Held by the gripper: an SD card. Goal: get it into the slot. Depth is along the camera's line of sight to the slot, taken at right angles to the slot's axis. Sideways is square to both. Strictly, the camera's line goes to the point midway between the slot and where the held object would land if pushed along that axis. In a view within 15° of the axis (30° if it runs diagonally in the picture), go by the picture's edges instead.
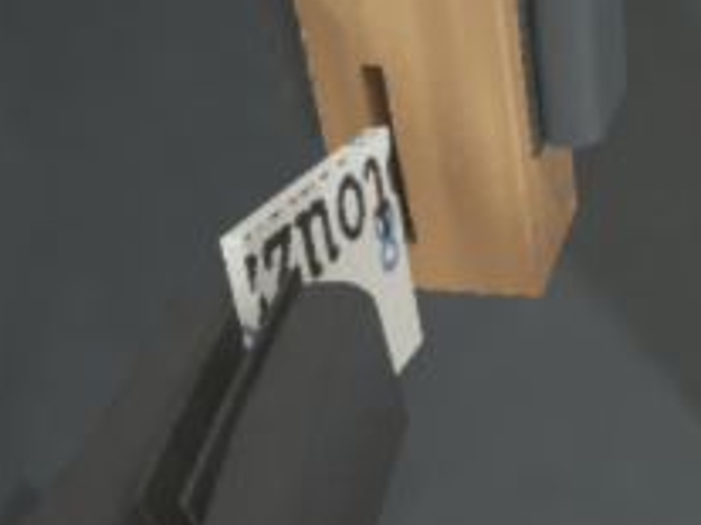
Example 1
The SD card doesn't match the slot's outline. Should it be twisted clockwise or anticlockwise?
clockwise
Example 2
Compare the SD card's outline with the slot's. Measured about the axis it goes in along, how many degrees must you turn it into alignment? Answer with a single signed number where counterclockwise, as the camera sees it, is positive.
-4 degrees
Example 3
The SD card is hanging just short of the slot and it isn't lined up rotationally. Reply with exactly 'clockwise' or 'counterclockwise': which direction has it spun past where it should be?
counterclockwise
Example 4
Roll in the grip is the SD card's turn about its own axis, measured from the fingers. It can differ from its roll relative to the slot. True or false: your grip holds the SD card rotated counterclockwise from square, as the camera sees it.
True
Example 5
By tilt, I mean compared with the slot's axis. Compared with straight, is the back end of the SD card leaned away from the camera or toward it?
Toward the camera
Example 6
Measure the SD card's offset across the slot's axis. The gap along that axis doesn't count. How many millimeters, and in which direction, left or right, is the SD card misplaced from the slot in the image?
5 mm, right
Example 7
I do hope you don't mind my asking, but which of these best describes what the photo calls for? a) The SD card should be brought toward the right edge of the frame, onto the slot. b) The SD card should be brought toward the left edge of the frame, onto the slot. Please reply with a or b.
b
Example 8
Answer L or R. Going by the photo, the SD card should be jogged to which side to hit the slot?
L
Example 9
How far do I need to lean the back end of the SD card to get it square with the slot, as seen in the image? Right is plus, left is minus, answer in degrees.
8°
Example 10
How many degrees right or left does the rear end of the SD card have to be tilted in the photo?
8° right.
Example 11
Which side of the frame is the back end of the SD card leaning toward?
Left
